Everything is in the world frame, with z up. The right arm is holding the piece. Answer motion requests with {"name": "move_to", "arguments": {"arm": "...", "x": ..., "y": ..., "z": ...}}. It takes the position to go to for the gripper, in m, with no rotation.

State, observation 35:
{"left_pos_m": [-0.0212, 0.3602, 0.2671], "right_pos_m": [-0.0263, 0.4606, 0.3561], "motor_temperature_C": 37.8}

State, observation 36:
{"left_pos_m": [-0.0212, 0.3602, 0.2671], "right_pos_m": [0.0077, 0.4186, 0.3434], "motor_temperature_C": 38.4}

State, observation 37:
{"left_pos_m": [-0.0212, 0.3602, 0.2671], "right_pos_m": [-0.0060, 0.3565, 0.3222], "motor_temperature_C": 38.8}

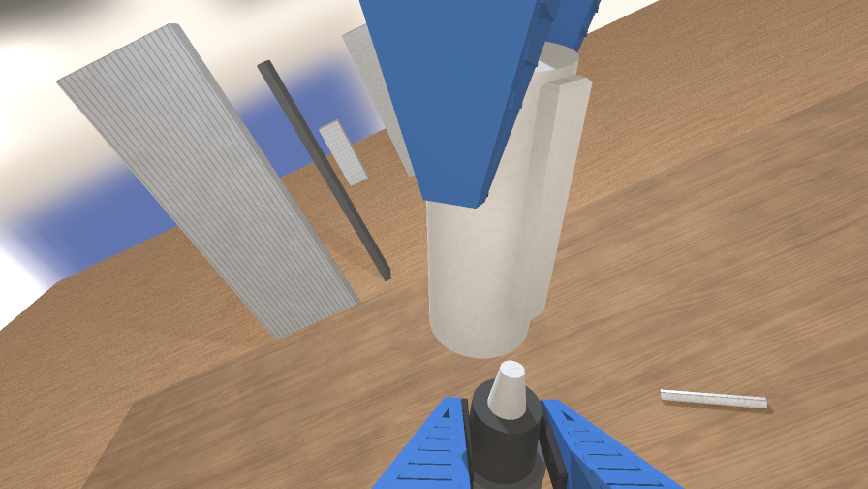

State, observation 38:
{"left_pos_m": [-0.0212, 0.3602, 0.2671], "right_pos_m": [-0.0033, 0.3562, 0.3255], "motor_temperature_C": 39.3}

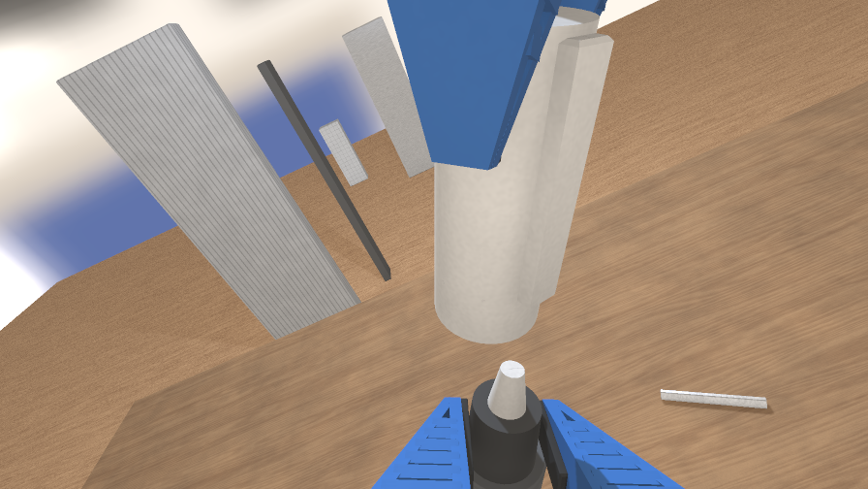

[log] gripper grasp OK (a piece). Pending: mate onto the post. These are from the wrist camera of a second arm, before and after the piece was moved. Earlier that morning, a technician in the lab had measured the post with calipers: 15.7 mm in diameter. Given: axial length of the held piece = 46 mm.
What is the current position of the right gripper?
[-0.0033, 0.3562, 0.3255]
